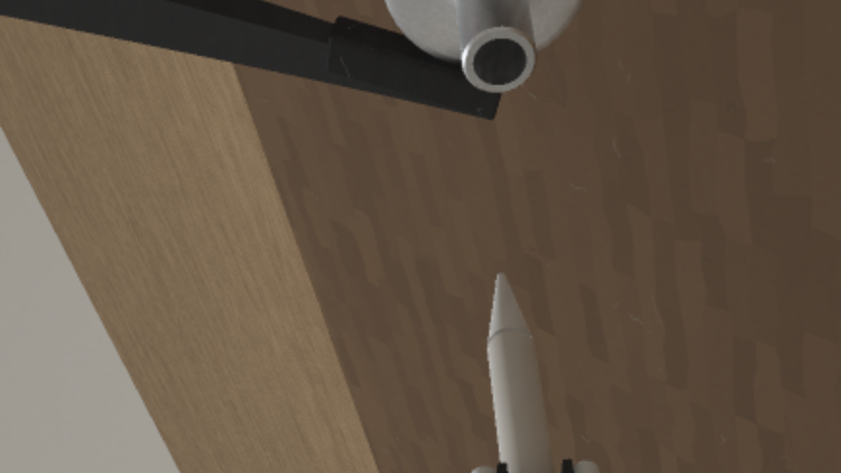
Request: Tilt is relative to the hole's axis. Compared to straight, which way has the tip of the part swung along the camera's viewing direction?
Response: Away from the camera
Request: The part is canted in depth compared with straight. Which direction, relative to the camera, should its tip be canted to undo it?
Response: Toward the camera
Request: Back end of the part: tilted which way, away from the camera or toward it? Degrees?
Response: Toward the camera, 8°
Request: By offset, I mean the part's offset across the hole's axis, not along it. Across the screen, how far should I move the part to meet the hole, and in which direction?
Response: 4.1 mm to the right
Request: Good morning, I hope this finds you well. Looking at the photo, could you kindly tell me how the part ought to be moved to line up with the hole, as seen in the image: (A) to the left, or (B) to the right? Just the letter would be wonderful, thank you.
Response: B
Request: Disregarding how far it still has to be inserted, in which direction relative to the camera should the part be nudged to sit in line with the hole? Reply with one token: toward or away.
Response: toward
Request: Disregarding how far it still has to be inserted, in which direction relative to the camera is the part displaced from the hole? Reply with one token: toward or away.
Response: away
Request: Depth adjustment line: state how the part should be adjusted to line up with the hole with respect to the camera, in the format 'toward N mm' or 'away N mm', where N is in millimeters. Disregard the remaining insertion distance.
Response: toward 33.6 mm
